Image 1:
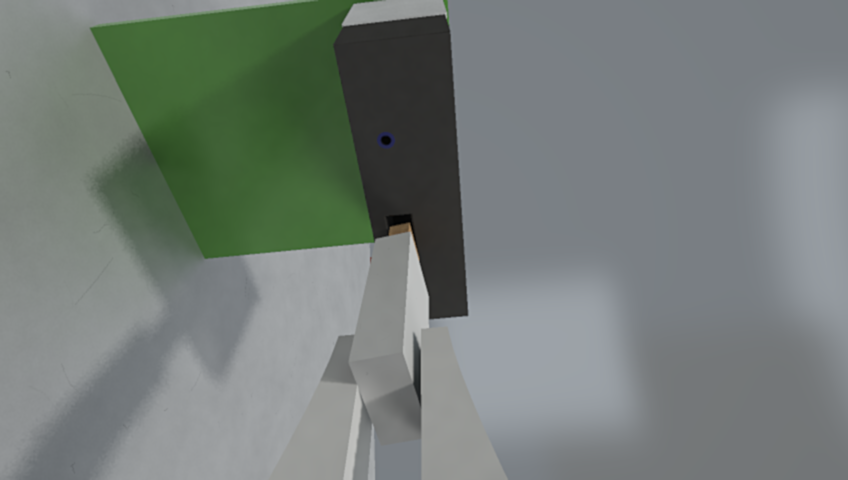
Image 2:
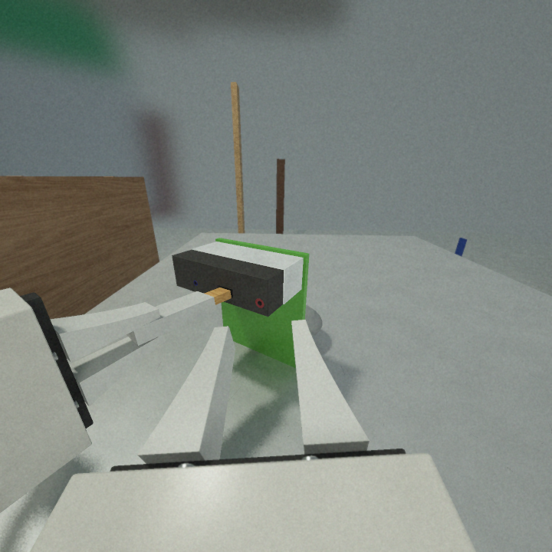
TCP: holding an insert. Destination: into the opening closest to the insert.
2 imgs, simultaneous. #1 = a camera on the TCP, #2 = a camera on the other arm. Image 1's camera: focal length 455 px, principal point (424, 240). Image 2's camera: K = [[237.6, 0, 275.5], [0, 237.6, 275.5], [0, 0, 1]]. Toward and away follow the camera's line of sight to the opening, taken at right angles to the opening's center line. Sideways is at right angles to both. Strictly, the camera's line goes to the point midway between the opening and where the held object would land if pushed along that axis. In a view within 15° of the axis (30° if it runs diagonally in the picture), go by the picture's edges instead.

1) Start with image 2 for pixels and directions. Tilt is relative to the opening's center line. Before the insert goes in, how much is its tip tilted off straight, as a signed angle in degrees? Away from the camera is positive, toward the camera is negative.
-9°
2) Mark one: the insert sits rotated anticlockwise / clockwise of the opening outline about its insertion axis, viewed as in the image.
anticlockwise
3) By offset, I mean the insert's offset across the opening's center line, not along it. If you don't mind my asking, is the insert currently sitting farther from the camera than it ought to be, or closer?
closer
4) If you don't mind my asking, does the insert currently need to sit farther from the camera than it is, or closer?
farther
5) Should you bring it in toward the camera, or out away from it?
Out away from it
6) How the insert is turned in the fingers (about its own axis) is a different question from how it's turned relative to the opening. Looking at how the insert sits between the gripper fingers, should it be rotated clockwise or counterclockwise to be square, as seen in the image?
Clockwise
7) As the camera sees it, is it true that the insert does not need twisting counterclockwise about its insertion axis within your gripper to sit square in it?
Yes
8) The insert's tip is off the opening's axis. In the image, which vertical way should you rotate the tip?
Up
